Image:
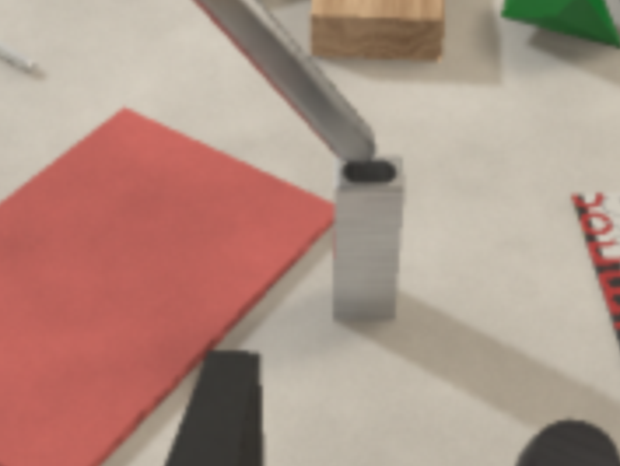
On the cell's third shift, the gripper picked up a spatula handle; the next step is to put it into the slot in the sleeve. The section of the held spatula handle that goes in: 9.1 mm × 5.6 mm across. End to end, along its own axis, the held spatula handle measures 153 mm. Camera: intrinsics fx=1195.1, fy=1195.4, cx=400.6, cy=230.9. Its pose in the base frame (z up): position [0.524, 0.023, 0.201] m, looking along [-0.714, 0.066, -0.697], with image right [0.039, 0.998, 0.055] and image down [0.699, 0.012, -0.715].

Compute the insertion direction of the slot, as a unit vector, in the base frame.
[0.00, 0.00, -1.00]

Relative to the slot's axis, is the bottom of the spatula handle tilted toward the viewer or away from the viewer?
away

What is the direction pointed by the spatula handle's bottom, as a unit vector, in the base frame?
[-0.05, 0.57, -0.82]

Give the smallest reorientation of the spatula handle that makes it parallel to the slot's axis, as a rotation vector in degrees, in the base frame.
[-35, -3, 0]

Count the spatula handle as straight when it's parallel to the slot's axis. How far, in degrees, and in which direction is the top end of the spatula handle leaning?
34° to the left

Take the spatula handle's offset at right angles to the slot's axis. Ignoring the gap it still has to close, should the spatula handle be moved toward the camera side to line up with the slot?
Yes

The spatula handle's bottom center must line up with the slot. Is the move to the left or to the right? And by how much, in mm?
right, 0.9 mm
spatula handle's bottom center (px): (365, 155)
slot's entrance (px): (369, 171)
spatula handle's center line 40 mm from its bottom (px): (246, 21)
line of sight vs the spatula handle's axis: 54 deg
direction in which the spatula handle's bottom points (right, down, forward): [0.52, 0.56, 0.64]
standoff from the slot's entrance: 2.6 mm
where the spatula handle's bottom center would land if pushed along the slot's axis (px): (365, 165)
